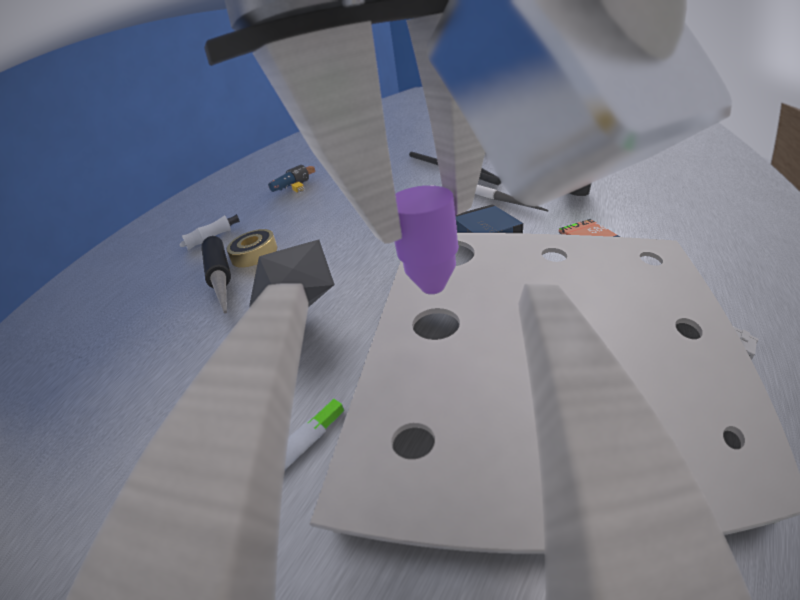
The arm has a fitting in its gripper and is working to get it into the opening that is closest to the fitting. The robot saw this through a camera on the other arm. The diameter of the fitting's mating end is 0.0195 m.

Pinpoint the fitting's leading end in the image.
[433, 286]
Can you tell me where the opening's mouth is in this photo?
[436, 323]
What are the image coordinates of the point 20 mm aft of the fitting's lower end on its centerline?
[426, 242]
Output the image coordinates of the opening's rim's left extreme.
[412, 325]
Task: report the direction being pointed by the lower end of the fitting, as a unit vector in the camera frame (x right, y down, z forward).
[0.17, 0.77, 0.62]
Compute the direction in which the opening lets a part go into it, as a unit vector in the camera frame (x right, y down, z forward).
[0.12, 0.79, 0.60]
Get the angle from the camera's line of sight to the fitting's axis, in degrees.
52.8
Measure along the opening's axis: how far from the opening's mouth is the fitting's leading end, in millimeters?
21 mm
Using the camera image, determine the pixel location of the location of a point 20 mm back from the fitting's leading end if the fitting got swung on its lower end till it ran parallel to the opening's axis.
[429, 241]
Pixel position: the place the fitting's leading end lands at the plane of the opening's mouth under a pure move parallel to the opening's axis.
[436, 326]
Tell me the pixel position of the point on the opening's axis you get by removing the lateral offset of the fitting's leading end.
[432, 283]
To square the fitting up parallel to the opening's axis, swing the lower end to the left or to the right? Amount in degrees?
2.6 degrees left
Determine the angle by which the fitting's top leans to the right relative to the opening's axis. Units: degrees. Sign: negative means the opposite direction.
-2.6
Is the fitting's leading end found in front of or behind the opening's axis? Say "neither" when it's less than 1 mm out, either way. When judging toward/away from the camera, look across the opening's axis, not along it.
In front
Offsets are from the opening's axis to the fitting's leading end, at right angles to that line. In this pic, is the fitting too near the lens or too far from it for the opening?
Too near
